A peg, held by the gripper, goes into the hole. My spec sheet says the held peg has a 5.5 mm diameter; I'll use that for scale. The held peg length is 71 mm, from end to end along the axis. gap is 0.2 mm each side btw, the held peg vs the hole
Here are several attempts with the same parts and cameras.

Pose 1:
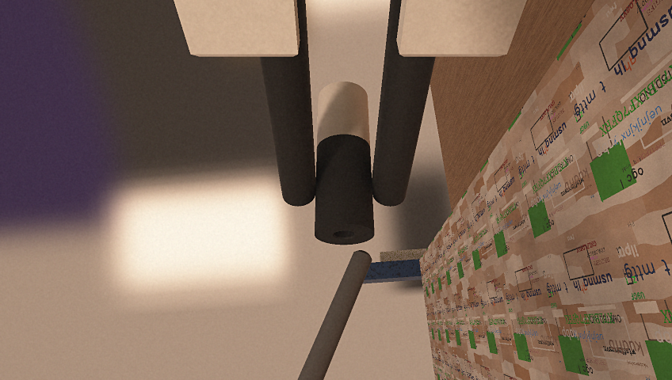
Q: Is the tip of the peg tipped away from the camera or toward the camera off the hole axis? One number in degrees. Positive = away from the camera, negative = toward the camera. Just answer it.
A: +7
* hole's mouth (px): (344, 235)
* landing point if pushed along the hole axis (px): (363, 234)
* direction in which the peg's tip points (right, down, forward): [0.40, -0.77, 0.50]

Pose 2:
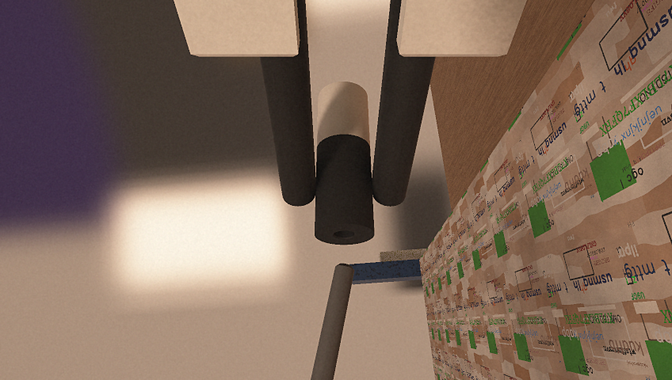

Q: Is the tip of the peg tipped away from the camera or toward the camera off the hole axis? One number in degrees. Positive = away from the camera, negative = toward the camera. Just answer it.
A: 0
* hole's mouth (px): (344, 235)
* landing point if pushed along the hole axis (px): (345, 239)
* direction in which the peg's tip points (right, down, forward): [0.21, -0.87, 0.44]

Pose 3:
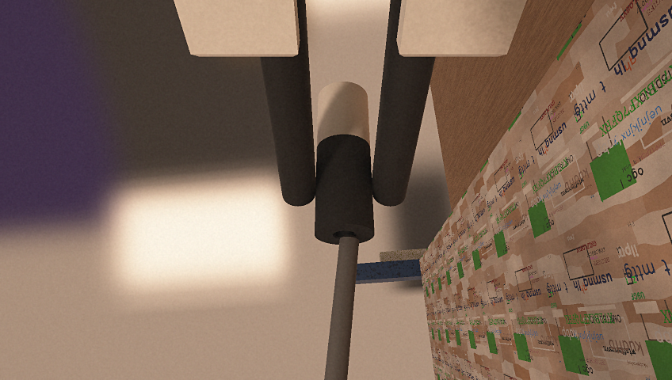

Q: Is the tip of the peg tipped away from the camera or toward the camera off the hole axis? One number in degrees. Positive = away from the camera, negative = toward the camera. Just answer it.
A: 0
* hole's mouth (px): (344, 235)
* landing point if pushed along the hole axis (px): (349, 235)
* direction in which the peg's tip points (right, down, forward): [0.11, -0.88, 0.46]

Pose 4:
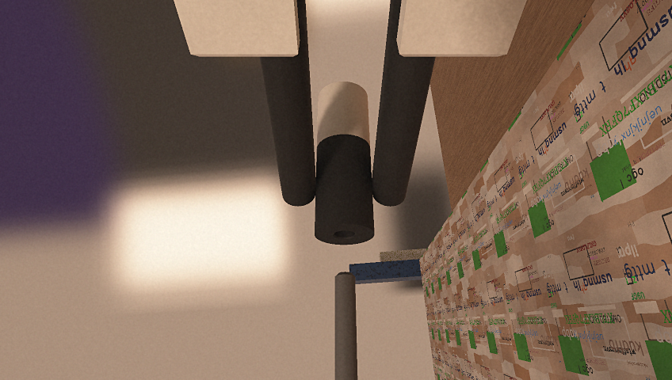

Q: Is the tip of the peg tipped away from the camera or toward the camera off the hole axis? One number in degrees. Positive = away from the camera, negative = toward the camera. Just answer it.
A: 0
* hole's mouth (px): (344, 235)
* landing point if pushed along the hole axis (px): (344, 235)
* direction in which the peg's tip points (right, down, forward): [0.00, -0.89, 0.46]

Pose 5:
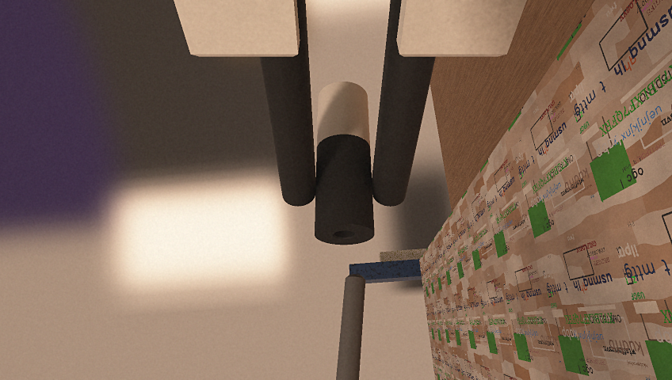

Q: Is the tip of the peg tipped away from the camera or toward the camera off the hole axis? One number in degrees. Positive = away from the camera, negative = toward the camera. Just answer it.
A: 0
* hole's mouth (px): (344, 235)
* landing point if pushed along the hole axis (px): (354, 235)
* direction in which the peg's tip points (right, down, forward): [0.10, -0.88, 0.46]

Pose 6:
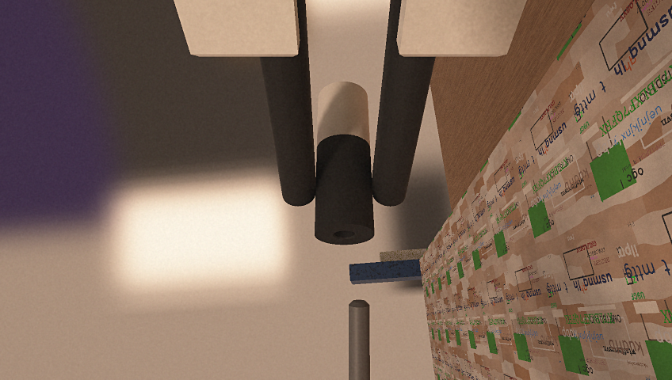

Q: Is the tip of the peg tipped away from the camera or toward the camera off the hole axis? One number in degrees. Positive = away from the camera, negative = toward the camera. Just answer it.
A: -24
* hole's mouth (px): (344, 235)
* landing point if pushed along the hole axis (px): (357, 234)
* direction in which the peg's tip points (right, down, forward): [0.00, -1.00, 0.06]

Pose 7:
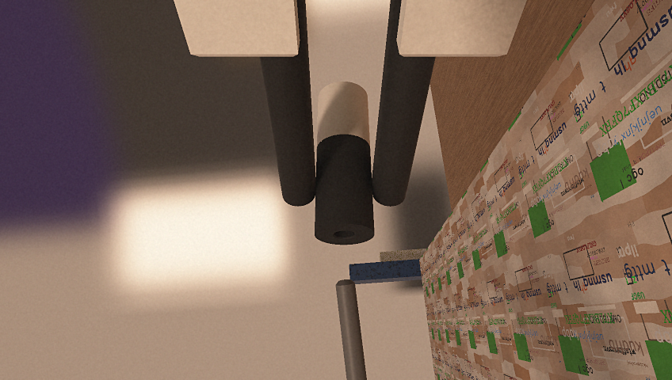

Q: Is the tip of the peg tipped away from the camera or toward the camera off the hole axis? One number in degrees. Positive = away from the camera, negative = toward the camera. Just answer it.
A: -21
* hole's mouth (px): (344, 235)
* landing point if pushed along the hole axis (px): (344, 241)
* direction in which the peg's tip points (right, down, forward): [-0.12, -0.99, 0.11]
